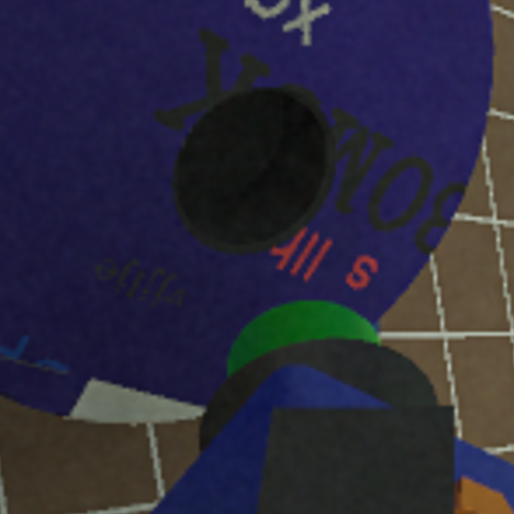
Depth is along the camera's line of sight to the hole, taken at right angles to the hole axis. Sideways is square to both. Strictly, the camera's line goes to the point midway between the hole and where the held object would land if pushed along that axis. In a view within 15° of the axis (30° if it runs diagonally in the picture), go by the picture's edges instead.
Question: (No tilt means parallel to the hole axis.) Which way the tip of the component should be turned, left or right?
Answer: It should be turned to the left.
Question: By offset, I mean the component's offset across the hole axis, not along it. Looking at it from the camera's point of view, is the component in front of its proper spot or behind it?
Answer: behind
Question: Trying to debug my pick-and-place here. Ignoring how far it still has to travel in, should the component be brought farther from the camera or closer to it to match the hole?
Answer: Closer
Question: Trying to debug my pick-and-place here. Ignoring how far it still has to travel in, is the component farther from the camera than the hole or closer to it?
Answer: Farther
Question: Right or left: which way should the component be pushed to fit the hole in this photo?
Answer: It should be pushed to the right.
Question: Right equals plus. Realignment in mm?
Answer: 9.6 mm
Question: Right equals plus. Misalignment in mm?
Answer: -9.6 mm
